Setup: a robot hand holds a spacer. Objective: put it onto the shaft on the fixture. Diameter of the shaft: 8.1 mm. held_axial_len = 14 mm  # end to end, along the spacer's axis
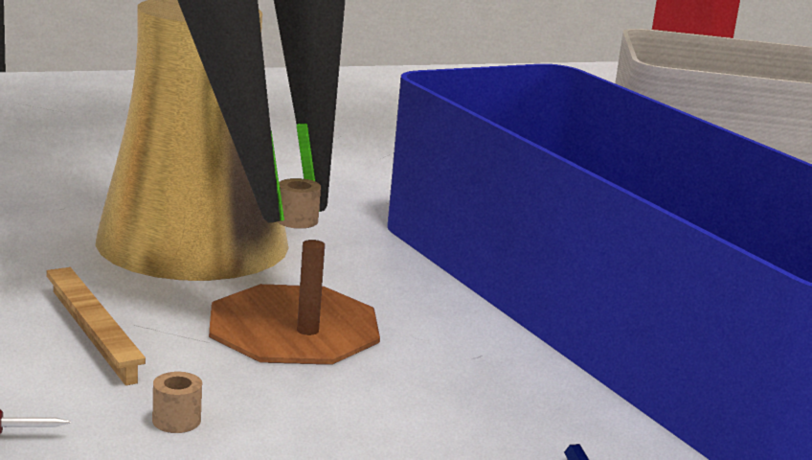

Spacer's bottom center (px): (297, 221)

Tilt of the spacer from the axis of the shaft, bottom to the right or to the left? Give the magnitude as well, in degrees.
0°

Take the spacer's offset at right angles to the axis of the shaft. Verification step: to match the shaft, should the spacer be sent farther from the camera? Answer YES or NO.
NO

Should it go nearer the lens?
Yes
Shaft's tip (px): (313, 243)
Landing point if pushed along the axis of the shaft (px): (296, 234)
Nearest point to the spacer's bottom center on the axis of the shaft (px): (314, 230)
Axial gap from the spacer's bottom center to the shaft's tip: 0.0050 m
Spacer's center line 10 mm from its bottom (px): (298, 195)
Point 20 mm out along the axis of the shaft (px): (317, 190)
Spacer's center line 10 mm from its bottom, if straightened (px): (298, 195)
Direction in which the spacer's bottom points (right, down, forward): [-0.09, 0.93, 0.36]
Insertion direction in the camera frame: [-0.09, 0.93, 0.36]
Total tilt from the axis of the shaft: 0°
